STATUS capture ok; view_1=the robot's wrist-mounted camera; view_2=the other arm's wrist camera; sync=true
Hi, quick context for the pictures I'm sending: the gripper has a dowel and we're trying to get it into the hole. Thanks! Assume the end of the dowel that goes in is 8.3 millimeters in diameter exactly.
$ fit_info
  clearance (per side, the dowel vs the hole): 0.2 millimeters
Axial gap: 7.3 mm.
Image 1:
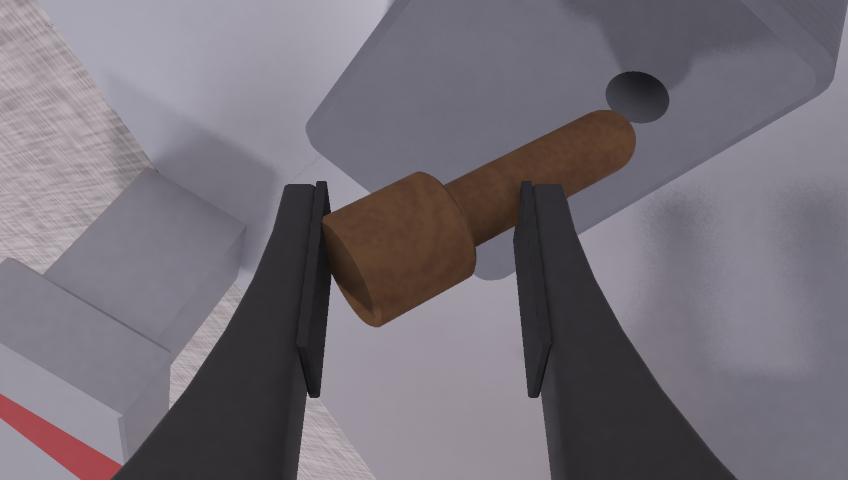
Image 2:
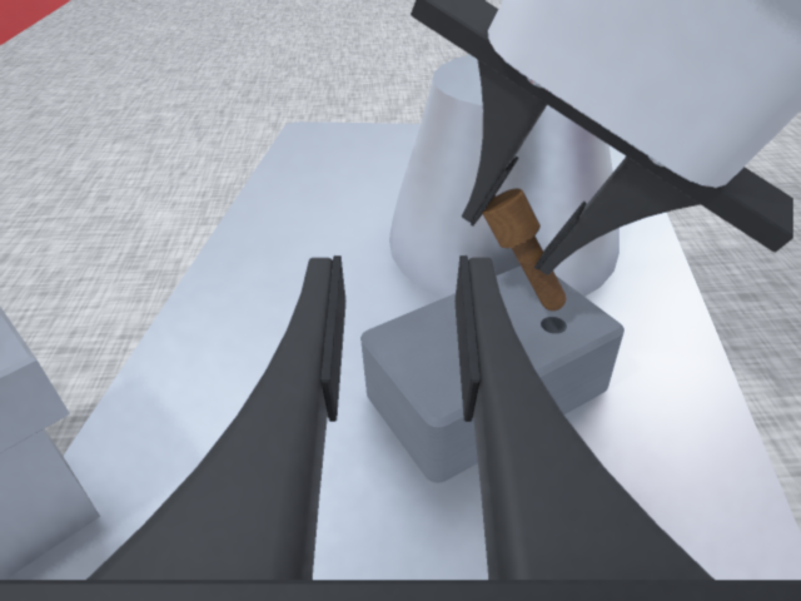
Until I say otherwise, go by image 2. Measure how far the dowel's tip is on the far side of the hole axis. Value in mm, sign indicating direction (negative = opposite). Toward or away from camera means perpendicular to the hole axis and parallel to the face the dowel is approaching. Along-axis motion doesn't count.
0.3
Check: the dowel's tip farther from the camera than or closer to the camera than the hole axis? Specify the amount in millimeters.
farther, 0.3 mm
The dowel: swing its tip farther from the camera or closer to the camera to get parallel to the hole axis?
farther
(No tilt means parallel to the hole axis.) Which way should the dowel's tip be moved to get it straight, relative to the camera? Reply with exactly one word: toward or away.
away
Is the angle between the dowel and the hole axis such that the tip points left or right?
right
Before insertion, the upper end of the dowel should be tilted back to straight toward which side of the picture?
Right
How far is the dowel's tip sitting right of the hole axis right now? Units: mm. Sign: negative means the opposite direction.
0.5
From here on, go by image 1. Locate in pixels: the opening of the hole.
(636, 97)
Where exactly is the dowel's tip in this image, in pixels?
(626, 130)
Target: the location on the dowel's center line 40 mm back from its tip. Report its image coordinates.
(362, 266)
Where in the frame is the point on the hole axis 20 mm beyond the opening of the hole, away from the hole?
(594, 196)
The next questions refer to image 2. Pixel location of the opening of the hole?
(553, 325)
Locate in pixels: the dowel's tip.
(558, 308)
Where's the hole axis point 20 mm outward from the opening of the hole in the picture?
(562, 278)
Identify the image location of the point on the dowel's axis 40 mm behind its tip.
(504, 205)
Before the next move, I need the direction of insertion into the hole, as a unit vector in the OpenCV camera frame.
[0.03, 0.77, 0.64]
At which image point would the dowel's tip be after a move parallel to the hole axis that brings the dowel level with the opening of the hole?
(555, 324)
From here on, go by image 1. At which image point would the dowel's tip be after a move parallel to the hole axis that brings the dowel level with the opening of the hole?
(640, 96)
